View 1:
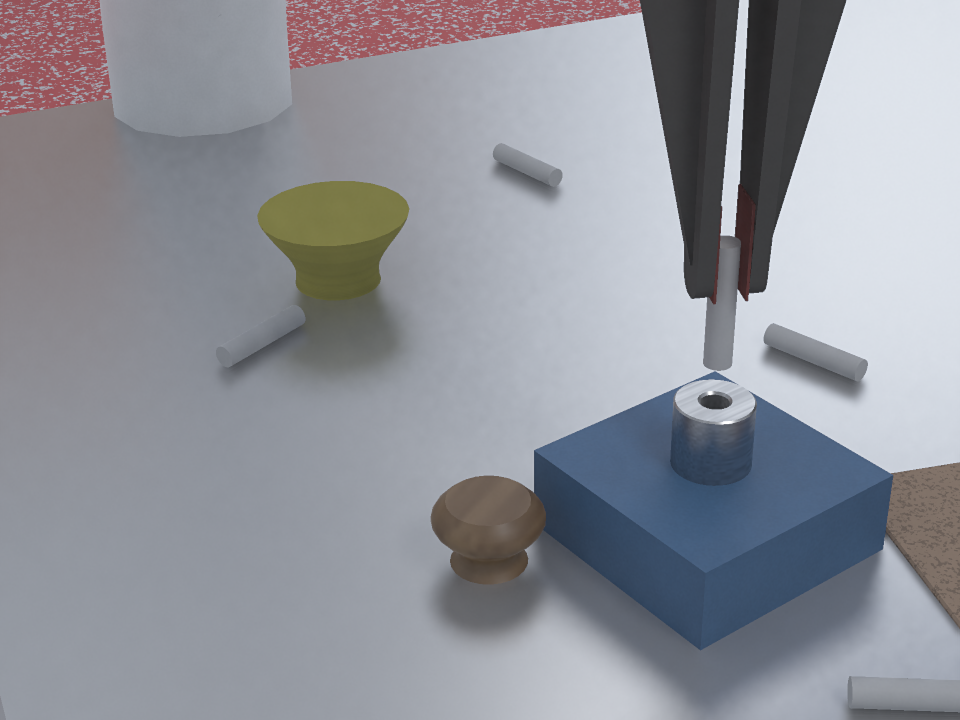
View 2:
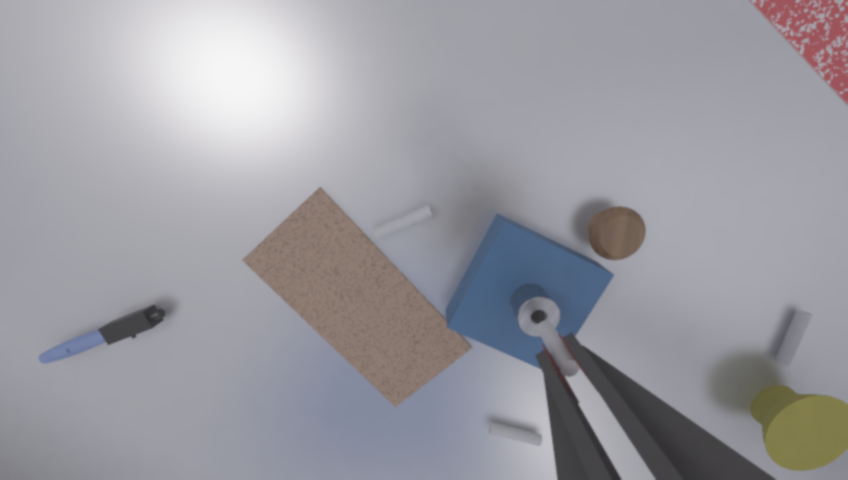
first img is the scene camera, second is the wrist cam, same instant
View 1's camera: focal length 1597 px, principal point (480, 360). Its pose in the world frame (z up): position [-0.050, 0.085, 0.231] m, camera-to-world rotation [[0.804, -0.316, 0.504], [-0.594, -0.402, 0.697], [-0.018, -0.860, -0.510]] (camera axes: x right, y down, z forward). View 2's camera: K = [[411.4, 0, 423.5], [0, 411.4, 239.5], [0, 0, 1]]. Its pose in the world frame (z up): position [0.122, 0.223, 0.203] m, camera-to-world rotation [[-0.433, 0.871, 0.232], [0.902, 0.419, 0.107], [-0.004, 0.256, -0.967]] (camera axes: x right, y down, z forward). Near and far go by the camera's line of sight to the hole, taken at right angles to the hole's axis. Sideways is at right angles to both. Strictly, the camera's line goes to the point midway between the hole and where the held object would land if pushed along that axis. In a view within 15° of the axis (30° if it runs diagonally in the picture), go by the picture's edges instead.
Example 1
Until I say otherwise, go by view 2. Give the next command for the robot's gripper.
It's lined up and straight, so push it straight in.
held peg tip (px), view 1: (717, 363)
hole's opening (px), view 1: (715, 400)
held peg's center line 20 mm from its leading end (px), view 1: (722, 284)
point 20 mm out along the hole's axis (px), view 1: (720, 323)
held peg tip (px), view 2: (545, 327)
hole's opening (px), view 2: (538, 317)
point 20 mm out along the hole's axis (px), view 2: (552, 340)
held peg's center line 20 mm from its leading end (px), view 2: (560, 353)
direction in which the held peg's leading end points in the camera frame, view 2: [0.00, -0.26, 0.97]
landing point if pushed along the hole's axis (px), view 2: (538, 317)
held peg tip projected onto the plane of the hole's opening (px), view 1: (715, 400)
